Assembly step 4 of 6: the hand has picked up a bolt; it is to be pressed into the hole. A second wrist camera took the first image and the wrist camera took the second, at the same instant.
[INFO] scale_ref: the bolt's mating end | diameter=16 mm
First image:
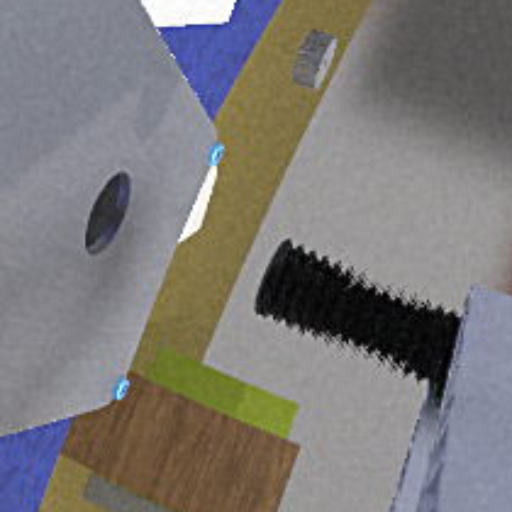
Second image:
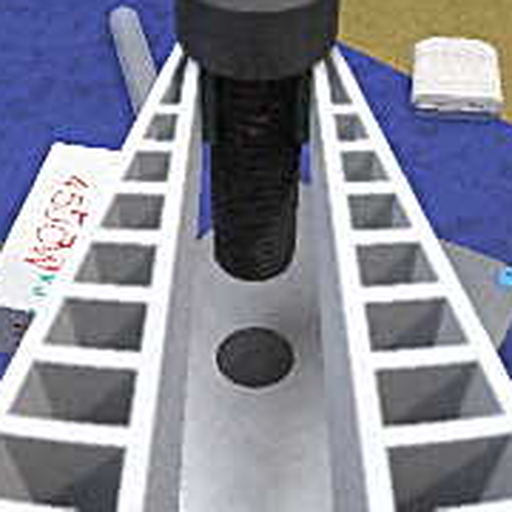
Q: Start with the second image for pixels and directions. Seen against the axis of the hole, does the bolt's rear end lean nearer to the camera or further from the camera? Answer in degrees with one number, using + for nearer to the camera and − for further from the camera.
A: 3
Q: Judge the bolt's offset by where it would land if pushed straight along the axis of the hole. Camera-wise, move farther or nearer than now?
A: Nearer
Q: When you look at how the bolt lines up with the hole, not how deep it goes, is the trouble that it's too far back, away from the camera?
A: Yes
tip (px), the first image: (270, 275)
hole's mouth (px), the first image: (108, 213)
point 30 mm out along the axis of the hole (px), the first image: (248, 277)
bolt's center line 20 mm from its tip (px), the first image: (369, 318)
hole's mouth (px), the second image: (255, 356)
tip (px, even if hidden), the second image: (254, 252)
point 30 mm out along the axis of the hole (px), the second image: (255, 275)
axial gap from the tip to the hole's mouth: 33.4 mm
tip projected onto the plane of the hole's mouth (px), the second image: (254, 345)
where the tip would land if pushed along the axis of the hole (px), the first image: (117, 206)
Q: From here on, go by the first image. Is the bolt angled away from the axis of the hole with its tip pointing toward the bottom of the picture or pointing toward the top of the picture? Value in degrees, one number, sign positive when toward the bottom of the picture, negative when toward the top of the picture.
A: -2
